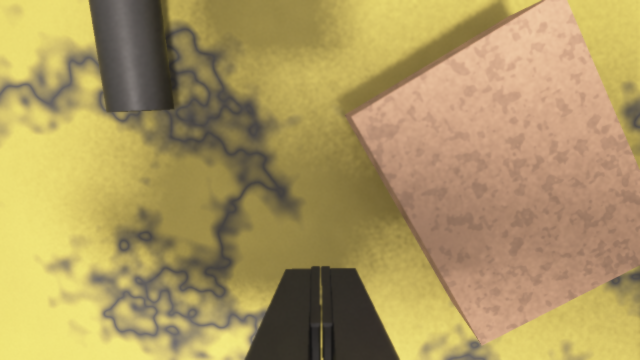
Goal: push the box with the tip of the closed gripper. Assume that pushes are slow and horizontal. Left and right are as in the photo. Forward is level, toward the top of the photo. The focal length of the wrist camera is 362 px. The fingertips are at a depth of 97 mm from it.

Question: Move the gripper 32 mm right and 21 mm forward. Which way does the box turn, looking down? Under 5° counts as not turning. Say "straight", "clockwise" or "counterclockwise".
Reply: straight
